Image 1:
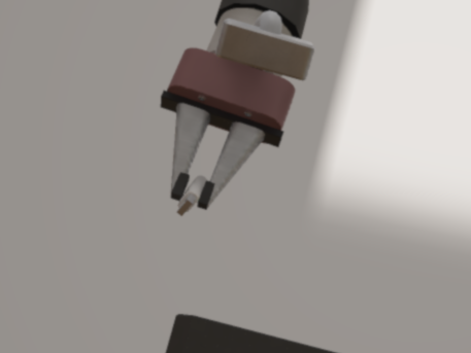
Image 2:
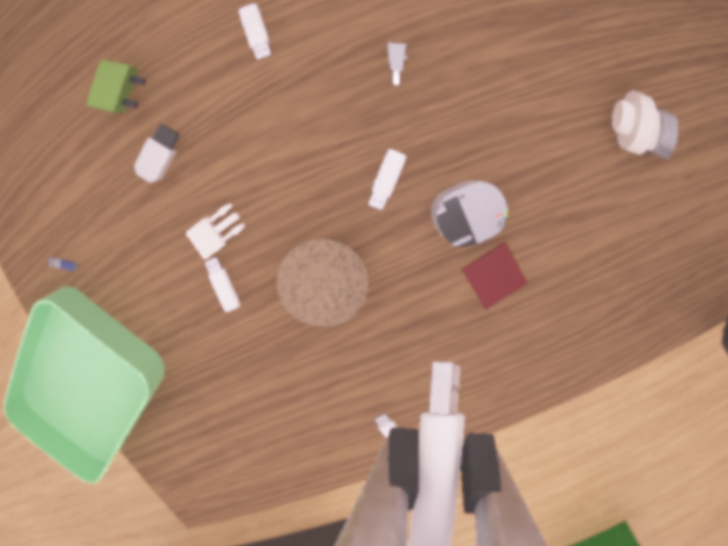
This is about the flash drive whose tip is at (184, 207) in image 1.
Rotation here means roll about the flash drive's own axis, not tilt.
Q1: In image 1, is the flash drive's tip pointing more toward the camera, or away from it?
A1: Toward
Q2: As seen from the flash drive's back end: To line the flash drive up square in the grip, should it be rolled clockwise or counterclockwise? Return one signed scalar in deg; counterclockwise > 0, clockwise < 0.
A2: -21
